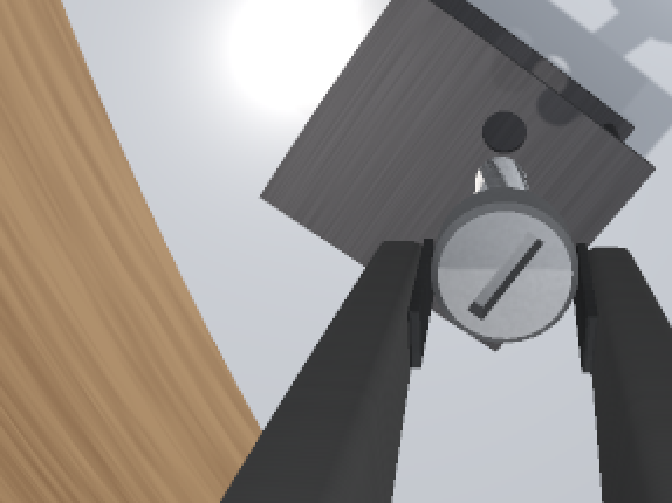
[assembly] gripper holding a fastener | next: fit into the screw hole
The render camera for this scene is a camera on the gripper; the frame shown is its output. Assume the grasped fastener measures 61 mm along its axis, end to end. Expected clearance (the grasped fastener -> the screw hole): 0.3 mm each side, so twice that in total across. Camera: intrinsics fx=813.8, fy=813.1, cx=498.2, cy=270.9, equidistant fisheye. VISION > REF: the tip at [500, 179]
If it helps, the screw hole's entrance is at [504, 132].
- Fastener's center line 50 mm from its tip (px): [503, 251]
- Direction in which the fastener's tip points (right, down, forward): [-0.01, -0.31, 0.95]
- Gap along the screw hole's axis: 35.2 mm
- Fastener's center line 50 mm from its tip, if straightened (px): [496, 298]
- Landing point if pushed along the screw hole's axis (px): [502, 130]
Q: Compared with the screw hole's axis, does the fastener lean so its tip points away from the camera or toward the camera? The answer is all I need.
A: Away
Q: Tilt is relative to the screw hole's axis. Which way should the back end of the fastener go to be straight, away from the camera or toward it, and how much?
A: Away from the camera, 8 degrees.
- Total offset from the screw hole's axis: 0.7 mm
